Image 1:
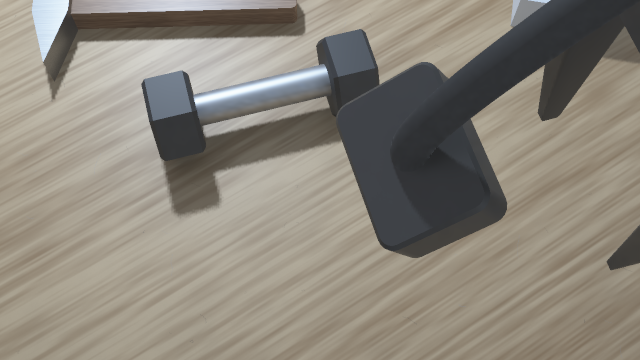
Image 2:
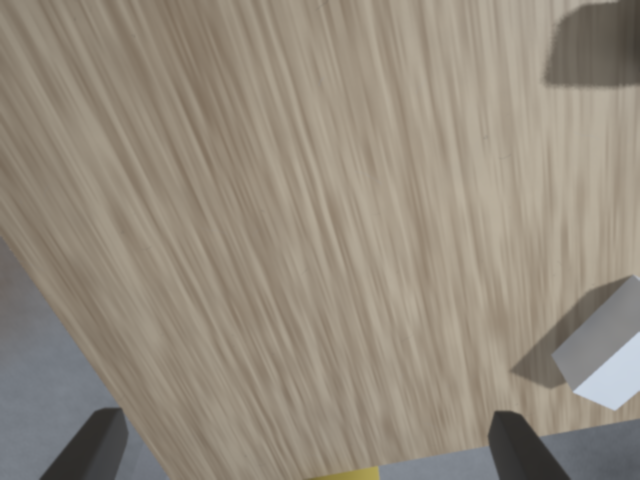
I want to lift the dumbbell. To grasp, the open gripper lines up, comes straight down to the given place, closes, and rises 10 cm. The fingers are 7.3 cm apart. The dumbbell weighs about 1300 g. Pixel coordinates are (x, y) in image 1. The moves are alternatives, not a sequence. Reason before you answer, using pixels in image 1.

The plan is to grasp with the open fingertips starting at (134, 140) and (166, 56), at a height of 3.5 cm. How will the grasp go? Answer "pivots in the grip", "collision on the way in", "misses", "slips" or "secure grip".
Way in: clear.
The fingers overlap it by 2.6 cm from their tips.
They meet a corner or a slope.
That's too steep for friction to hold.
Answer: slips

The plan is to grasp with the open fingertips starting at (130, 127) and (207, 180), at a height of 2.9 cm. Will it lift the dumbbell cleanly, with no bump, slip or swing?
Way in: clear.
The fingers overlap it by 3.1 cm from their tips.
They meet a corner or a slope.
That's too steep for friction to hold.
Answer: No.
